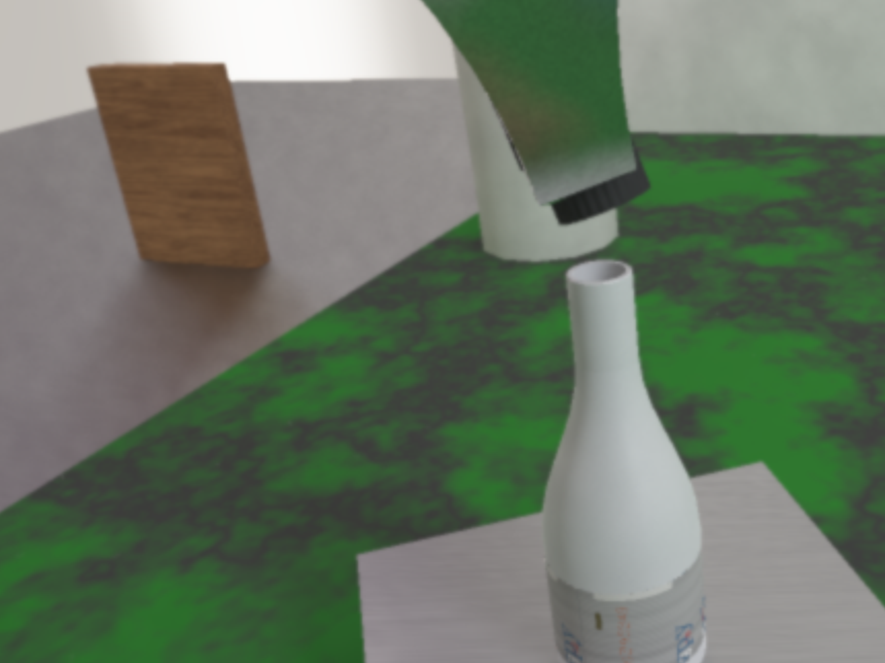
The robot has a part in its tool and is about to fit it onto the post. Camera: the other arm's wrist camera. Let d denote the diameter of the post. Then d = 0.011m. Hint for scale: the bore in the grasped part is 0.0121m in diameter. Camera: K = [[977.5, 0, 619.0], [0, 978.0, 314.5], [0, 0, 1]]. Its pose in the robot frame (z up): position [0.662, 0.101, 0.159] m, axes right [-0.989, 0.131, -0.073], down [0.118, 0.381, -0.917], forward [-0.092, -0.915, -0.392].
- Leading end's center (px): (605, 205)
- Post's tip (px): (598, 271)
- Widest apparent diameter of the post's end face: 66 px
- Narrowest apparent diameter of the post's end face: 23 px
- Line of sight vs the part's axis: 82 degrees
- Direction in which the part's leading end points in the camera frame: [0.38, 0.89, 0.24]
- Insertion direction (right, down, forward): [0.07, 0.92, 0.39]
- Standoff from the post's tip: 9.9 mm
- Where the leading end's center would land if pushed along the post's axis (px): (609, 261)
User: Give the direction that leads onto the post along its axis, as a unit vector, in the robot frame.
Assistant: [0.00, 0.00, -1.00]
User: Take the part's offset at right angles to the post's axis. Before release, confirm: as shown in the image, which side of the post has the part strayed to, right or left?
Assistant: Right
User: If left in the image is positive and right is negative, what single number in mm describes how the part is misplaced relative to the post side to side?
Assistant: -1.9 mm
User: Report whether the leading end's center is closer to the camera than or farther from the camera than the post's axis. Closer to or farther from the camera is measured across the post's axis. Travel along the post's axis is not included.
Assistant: Farther
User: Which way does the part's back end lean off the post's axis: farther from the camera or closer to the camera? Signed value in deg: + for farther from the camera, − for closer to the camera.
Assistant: 9
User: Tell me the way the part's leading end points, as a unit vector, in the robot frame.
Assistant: [-0.29, 0.17, -0.94]
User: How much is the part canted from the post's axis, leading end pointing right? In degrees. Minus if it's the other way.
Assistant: 18
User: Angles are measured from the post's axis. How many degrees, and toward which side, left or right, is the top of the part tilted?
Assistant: 18 degrees, left
